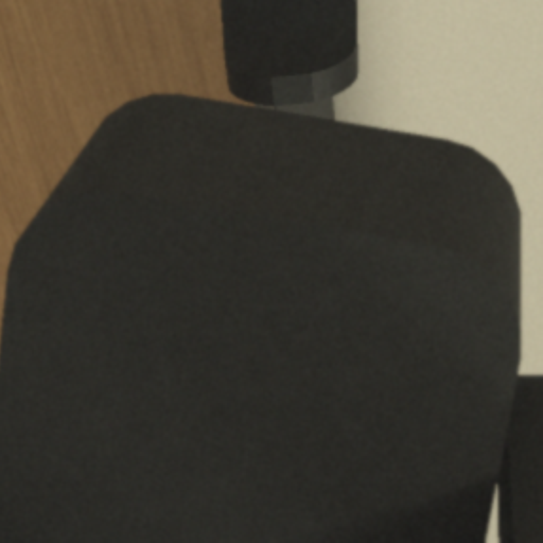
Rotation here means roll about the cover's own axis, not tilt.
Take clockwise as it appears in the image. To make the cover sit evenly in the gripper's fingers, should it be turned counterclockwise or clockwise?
counterclockwise

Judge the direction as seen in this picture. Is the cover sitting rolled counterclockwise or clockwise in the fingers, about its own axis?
clockwise

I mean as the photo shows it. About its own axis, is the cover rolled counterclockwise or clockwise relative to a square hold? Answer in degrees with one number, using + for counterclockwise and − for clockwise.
-9
